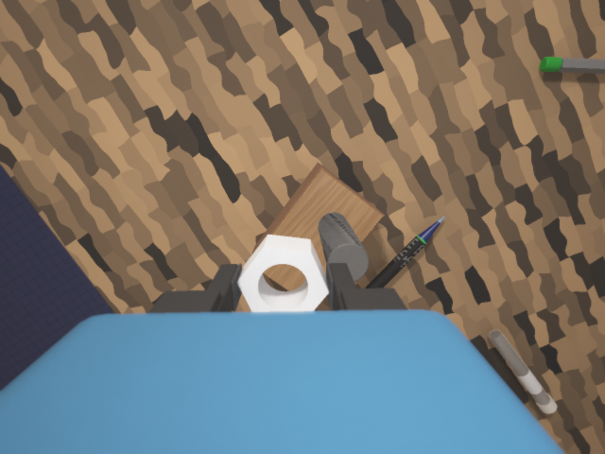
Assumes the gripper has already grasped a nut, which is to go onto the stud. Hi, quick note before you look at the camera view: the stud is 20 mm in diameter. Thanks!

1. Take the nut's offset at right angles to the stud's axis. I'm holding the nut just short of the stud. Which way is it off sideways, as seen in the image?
Left.
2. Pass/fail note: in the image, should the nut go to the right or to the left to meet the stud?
To the right
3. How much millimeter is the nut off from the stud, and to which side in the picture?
28.7 mm to the left
